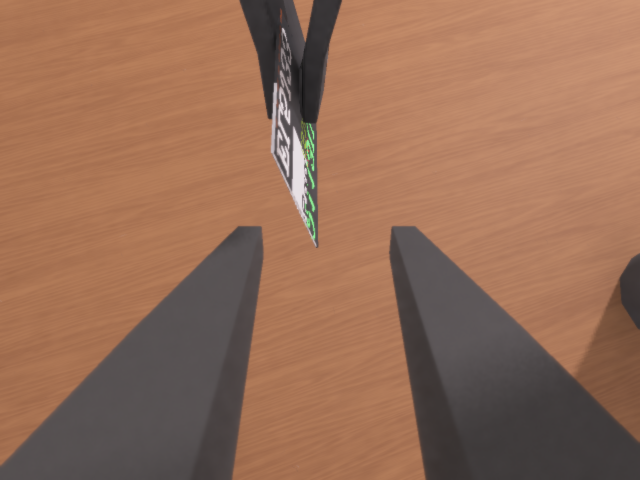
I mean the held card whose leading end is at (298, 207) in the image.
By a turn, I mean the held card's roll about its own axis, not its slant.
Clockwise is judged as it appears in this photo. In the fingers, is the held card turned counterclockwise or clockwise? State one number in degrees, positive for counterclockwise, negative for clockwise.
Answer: 12
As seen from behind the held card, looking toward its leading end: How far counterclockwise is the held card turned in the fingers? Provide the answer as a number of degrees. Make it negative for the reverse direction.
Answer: -12
